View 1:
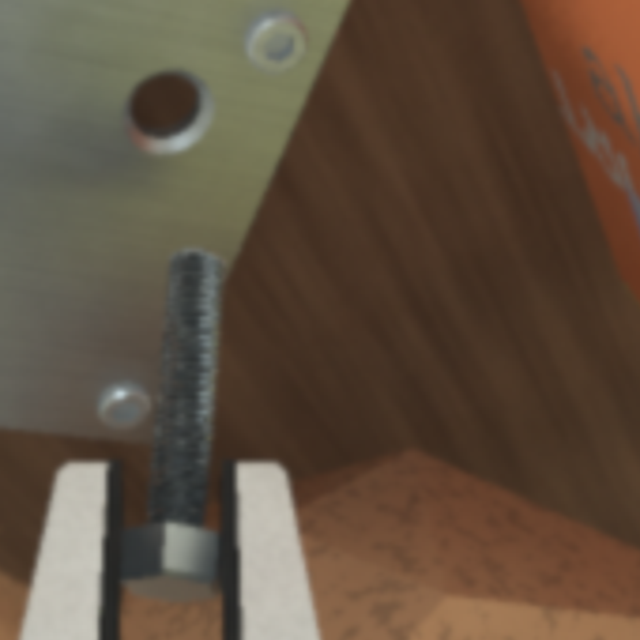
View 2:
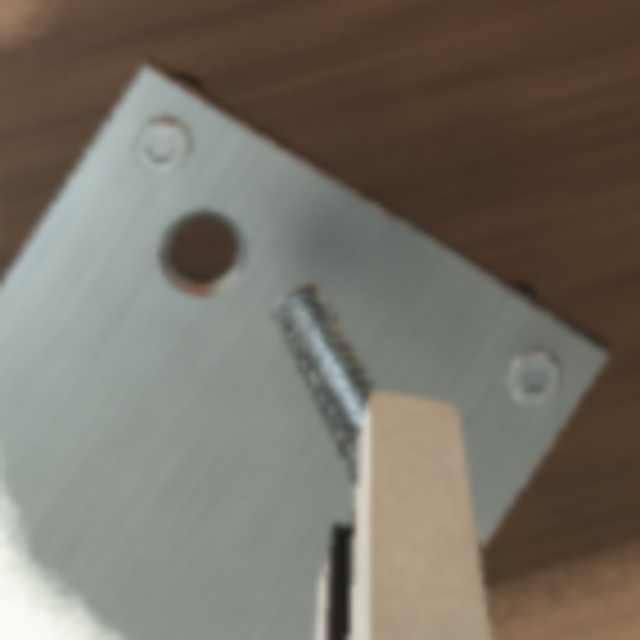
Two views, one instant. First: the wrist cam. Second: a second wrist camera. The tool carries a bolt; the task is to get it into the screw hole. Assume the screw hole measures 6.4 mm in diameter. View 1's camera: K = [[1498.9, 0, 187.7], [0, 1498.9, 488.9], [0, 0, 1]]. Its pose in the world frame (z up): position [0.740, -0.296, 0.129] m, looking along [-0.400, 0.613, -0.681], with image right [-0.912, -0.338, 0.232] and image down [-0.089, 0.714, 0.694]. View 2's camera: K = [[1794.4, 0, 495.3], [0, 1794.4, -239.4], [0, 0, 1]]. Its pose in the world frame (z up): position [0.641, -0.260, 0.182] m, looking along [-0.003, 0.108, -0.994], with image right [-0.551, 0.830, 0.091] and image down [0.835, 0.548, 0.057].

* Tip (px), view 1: [197, 261]
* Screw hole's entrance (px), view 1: [168, 112]
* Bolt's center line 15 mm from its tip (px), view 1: [184, 422]
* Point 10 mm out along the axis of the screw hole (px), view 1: [195, 176]
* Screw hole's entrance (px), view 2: [203, 253]
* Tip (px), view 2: [299, 305]
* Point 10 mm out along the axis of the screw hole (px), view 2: [195, 291]
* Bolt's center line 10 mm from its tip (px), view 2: [339, 385]
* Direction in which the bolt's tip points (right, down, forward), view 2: [-0.42, -0.42, 0.80]
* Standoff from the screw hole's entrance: 9.4 mm
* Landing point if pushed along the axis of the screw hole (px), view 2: [300, 268]
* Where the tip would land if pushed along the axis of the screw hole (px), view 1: [173, 199]
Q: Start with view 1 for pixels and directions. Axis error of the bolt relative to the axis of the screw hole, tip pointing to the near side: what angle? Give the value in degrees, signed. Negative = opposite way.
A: 20
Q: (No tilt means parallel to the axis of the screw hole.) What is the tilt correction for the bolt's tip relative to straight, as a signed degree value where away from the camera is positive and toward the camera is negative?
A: +20°
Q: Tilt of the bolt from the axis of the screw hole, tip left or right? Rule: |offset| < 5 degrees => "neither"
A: Right
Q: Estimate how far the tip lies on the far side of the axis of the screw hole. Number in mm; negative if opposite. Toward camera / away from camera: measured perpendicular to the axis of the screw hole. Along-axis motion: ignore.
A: 8.7
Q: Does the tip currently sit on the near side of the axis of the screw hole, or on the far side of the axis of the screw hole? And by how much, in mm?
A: 8.7 mm to the far side
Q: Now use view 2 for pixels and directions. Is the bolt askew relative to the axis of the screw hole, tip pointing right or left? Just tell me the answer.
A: Left
